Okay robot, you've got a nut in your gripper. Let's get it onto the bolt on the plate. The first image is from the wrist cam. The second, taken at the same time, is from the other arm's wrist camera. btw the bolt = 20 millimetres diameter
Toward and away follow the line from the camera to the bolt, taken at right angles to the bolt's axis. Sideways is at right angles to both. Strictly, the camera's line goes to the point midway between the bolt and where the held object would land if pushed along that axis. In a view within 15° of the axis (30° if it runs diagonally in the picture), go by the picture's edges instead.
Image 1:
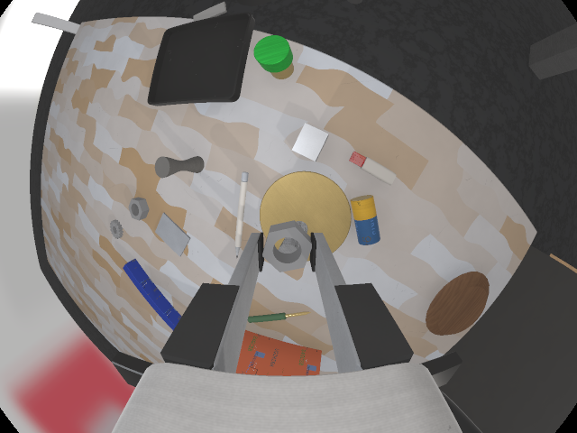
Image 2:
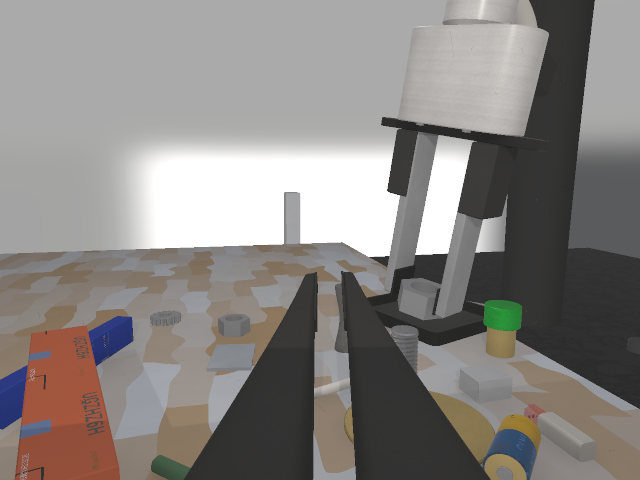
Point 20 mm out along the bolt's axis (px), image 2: (405, 302)
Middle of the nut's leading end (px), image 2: (420, 308)
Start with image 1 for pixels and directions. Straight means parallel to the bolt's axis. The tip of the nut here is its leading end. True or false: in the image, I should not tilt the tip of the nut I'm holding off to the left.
True
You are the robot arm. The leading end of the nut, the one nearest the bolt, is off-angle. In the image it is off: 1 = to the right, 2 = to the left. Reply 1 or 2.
2
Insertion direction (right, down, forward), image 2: [0.00, 0.99, 0.15]
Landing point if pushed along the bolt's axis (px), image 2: (419, 324)
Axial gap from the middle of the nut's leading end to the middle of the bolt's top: 12.0 mm
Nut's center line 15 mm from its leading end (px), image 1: (287, 249)
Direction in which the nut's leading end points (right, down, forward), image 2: [-0.12, 0.95, 0.29]
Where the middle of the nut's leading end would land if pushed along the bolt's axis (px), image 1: (289, 236)
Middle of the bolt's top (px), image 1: (288, 254)
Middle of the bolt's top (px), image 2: (404, 329)
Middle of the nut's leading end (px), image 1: (287, 241)
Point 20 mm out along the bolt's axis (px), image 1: (283, 264)
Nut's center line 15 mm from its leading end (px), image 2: (424, 290)
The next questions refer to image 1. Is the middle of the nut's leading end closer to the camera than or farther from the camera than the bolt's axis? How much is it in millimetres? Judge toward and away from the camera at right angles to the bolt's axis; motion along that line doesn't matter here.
Closer, 15.3 mm
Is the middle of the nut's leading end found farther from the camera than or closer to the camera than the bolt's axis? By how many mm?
Closer, 15.3 mm
